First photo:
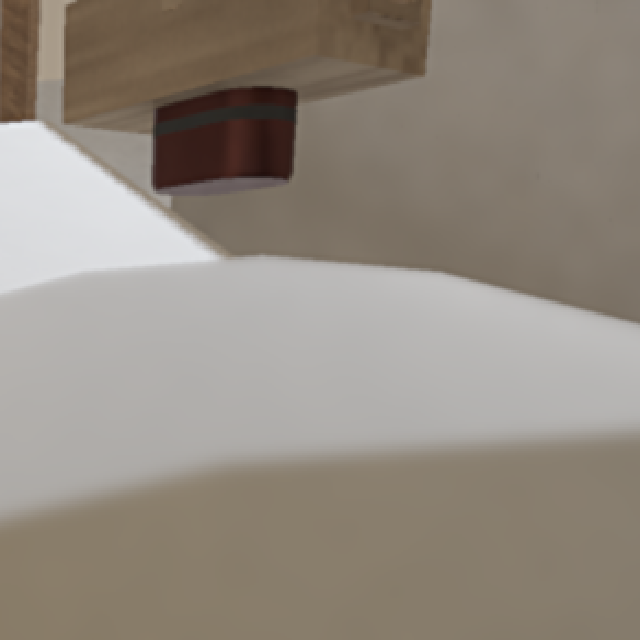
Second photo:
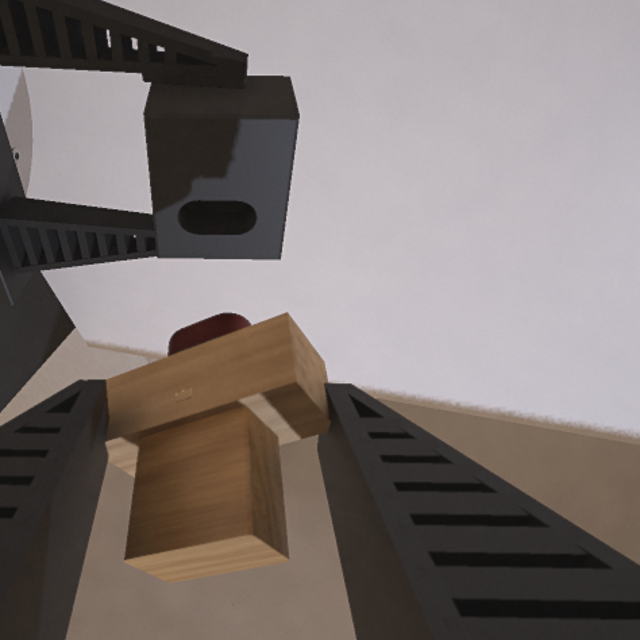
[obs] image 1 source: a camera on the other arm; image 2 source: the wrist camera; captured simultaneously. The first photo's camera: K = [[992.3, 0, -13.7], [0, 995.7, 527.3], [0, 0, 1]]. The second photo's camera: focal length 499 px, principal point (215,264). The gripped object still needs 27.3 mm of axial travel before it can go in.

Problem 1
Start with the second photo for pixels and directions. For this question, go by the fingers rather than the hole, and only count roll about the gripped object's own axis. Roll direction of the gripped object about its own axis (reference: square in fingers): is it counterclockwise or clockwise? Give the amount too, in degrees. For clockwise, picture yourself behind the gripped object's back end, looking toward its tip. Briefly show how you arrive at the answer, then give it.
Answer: Across its tip, its midline runs from (175,348) to (247,320)
Square in the fingers, that would run from (168,334) to (252,335)
So it's rolled about 31° counterclockwise
=> 31 degrees counterclockwise
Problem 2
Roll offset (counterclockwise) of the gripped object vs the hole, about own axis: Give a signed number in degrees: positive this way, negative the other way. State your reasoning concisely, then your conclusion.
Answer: Across its tip, its midline runs from (175,348) to (247,320)
Matched to the hole, that would run from (168,334) to (252,335)
So it's rolled about 31° counterclockwise
=> 31
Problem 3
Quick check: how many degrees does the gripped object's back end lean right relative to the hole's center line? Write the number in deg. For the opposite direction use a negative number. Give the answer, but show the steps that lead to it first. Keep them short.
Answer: Tip at (210,334)
30 mm back along its center line: (207,487)
If it were straight, that would be at (207,487)
The difference has a component of 0.6 px right
At about 6.53 px/mm, that's 0.6 / 6.53 = 0.1 mm
Its back end leans asin(0.1 / 30) = 0° that way
=> 0
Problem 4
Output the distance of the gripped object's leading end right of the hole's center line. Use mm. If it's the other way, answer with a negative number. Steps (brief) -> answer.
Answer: Tip at (210,334), hole at (217,218)
Gap along the axis ≈ 27.3 mm
Pushed straight in, it lands at (212,245)
Its miss has a component of 4.0 px left
Scale that way ≈ 4.31 px/mm
Offset = 4.0 / 4.31 = 0.9 mm
=> -0.9
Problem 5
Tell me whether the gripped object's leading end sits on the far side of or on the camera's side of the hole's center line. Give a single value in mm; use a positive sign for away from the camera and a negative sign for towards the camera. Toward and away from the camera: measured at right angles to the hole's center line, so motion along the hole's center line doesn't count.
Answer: 8.0
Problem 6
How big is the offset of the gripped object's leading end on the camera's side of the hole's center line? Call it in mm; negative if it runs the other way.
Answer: -8.0
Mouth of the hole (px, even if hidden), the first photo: (136,431)
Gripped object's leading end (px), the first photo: (218,187)
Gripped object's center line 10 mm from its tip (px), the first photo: (223,90)
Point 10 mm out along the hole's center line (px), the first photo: (139,345)
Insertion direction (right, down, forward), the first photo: [0.00, 0.98, 0.21]
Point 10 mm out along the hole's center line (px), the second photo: (216,247)
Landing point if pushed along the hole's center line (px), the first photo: (206,433)
